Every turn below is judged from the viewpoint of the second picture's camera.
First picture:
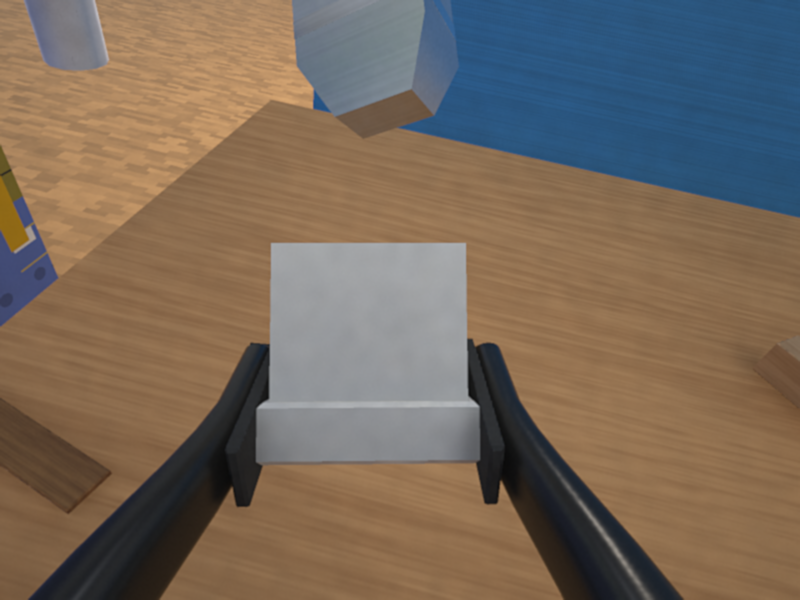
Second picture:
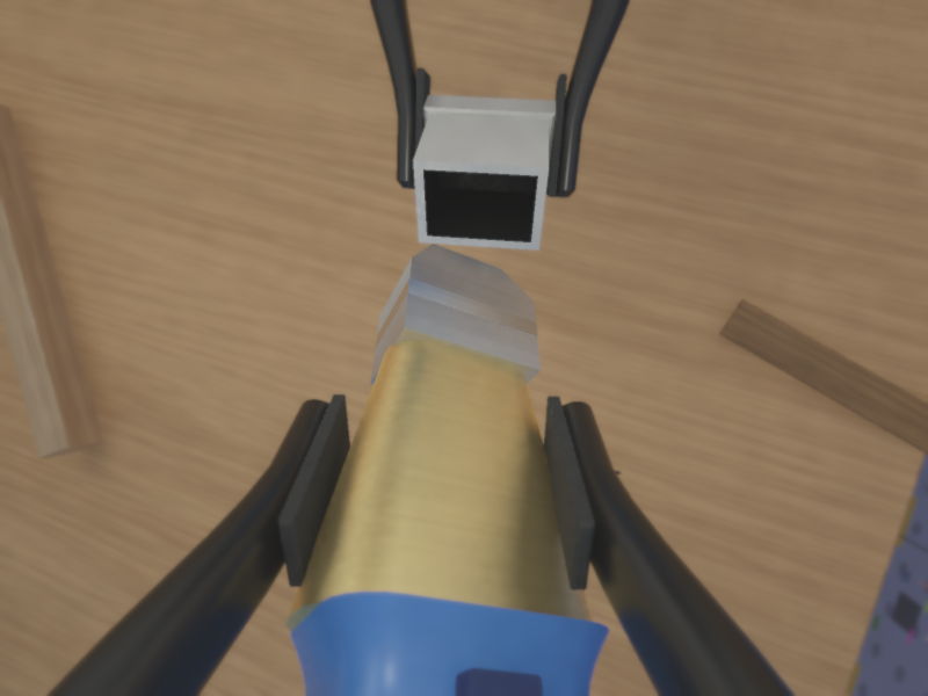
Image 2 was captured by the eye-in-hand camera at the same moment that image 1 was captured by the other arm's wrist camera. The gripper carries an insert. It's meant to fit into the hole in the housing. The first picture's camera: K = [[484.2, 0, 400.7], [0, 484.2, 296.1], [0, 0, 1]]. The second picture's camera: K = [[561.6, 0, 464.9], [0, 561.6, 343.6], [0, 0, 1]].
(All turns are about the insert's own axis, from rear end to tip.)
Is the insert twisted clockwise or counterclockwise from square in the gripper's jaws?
Clockwise
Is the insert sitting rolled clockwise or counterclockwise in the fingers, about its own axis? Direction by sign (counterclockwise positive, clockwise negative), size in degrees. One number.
-26
